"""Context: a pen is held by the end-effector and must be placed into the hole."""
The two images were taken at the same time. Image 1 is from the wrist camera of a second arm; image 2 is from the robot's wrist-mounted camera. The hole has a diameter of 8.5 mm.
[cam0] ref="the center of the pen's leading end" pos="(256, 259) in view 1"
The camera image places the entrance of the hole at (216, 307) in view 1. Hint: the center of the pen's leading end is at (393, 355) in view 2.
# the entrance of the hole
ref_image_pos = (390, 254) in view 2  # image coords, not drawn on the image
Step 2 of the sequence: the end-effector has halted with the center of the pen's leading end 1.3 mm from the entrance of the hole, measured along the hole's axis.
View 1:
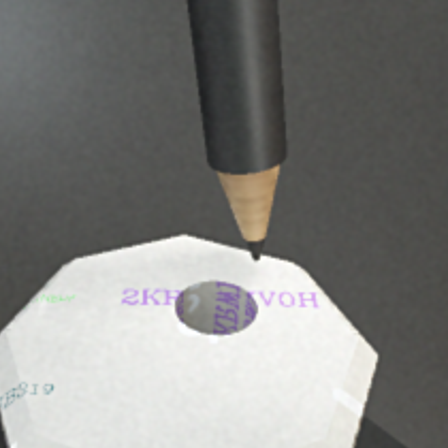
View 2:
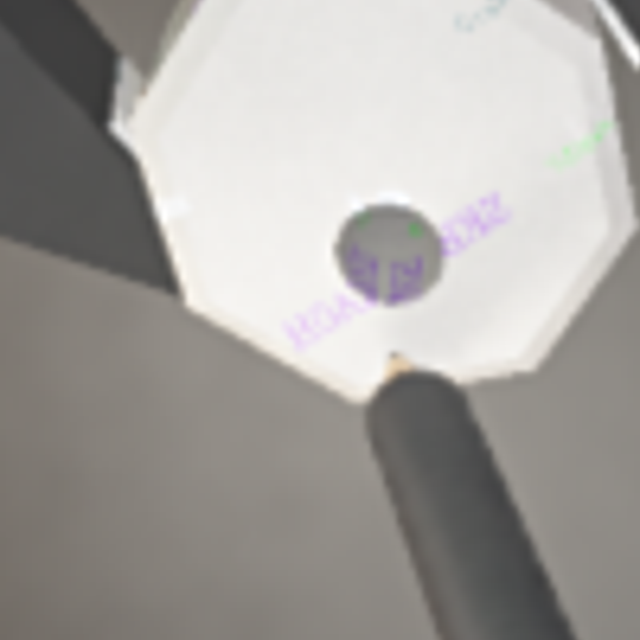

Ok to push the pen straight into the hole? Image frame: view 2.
No. Swing the pen's rear end 10 degrees left, pivoting on its leading end. Shift the pen 0.7 mm left and 7.8 mm to the near side. Then guide it straight in.
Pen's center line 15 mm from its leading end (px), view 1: (244, 127)
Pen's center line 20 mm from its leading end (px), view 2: (436, 464)
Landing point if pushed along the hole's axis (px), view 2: (393, 349)
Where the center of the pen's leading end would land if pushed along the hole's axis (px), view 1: (255, 268)
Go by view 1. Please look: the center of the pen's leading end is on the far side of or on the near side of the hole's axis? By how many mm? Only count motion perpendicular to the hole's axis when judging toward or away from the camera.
6.9 mm to the far side
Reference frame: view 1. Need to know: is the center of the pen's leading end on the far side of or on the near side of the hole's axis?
Far side
